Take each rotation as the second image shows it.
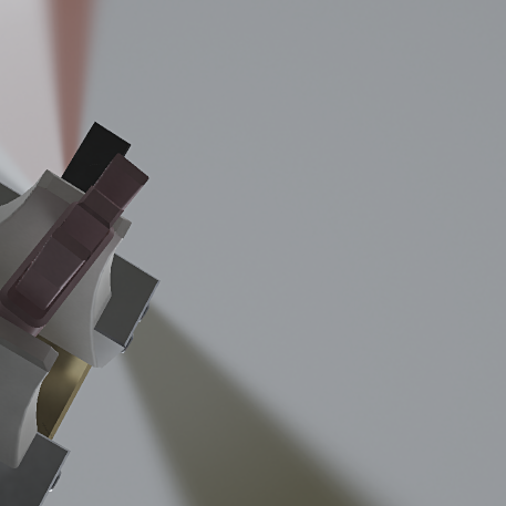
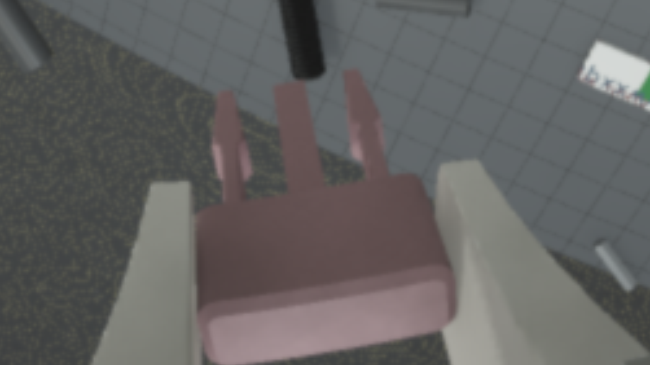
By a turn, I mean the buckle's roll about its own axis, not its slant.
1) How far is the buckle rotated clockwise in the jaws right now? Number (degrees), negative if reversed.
-7

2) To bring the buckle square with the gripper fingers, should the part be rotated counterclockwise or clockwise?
Clockwise
